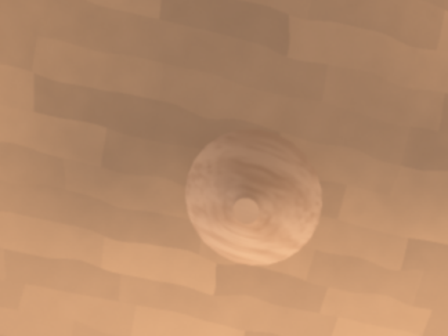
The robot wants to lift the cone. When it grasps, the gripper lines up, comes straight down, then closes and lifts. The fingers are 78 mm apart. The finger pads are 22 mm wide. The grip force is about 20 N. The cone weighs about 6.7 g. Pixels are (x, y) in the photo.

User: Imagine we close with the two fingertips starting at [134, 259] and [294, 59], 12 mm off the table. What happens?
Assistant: It slips out as the fingers close.
